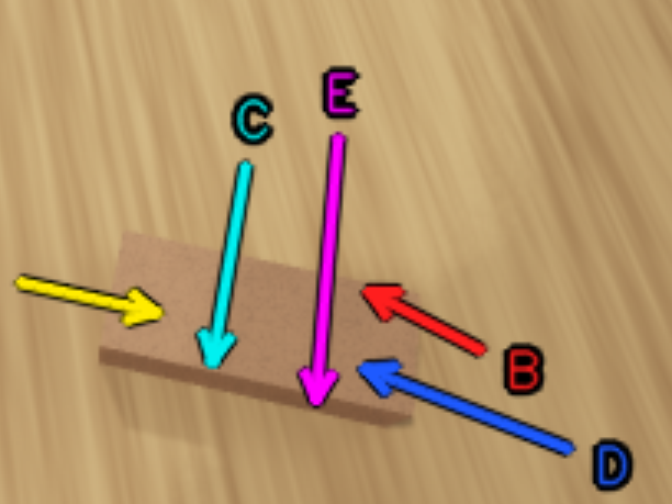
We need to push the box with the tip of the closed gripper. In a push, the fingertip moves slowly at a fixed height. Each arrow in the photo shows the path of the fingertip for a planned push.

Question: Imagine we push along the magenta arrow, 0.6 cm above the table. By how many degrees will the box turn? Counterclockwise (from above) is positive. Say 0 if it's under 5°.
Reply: -44
